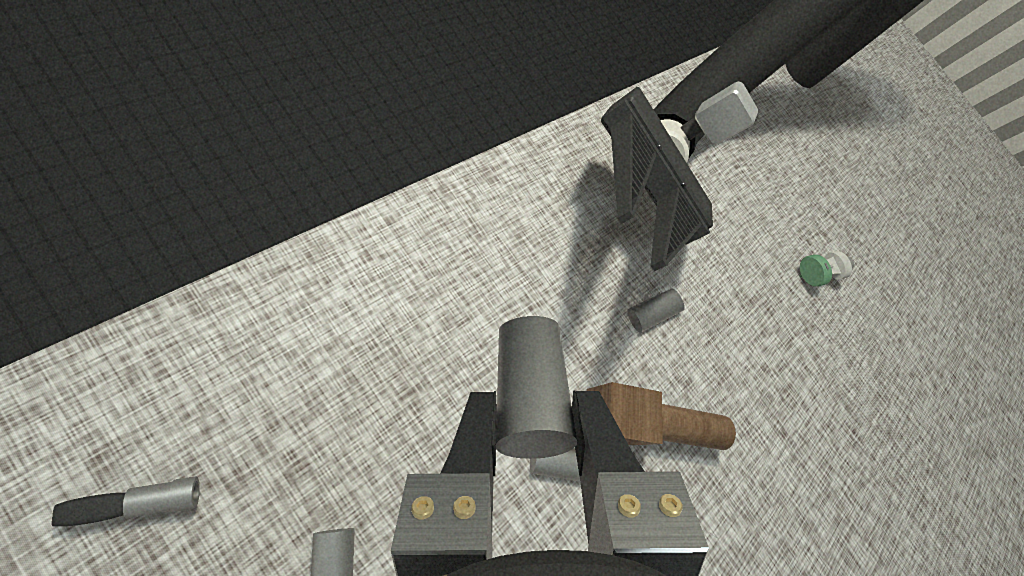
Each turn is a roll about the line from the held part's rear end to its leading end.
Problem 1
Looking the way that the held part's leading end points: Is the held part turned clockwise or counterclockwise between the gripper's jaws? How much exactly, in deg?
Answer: counterclockwise, 5°
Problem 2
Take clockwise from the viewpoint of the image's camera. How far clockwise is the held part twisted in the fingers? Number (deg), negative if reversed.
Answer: -5
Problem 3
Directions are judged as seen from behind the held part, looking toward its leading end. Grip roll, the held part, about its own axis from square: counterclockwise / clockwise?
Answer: counterclockwise
